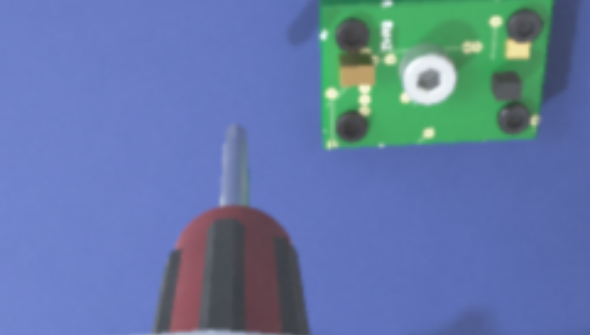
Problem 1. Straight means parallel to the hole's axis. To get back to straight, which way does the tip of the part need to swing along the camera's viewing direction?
Toward the camera

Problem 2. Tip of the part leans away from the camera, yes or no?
Yes

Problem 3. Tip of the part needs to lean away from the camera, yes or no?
No

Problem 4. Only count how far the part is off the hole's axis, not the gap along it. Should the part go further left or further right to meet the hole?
right

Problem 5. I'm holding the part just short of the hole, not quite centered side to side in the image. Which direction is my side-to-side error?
Leftward.

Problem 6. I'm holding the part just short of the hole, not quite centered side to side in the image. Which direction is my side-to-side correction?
Rightward.

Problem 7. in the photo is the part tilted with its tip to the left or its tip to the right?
left

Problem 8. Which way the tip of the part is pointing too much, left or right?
It points too much to the left.

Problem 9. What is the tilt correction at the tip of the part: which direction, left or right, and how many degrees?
Right, 3°

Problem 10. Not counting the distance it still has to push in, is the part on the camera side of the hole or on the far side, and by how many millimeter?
On the far side, 3.4 mm.

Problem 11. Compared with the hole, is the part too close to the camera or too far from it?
Too far

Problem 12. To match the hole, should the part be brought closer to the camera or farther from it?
Closer
